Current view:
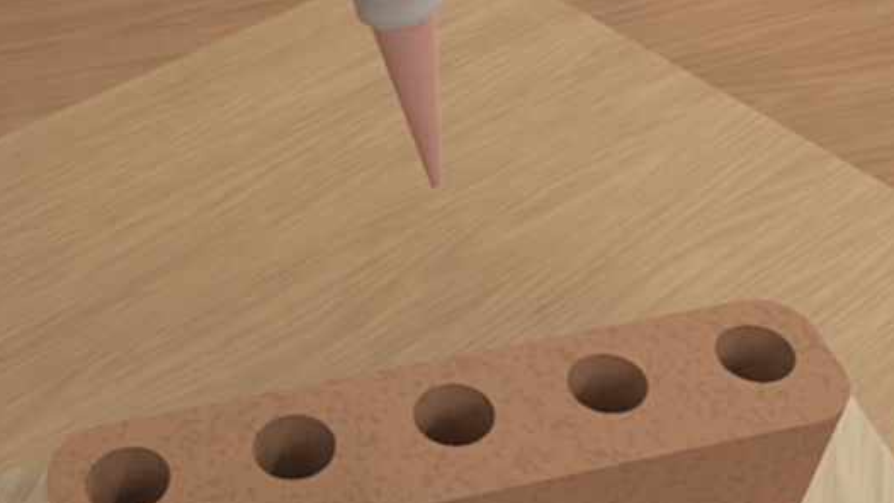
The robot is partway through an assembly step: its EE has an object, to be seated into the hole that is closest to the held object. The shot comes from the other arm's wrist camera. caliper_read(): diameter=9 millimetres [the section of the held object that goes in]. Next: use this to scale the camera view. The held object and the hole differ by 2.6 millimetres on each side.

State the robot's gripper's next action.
Swing the object's rear end 10 degrees right and 4 degrees to the far side, pivoting on its tip. Move the object 5 mm right and 7 mm to the near side. Then slide it straight in.
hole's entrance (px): (454, 414)
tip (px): (436, 183)
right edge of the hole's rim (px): (495, 416)
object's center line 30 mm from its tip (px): (401, 11)
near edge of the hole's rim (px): (452, 446)
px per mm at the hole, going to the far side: 4.4
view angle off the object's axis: 48 degrees
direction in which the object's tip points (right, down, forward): [0.20, 0.61, 0.77]
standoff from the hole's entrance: 45 mm
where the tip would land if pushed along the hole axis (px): (428, 383)
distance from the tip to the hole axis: 8 mm
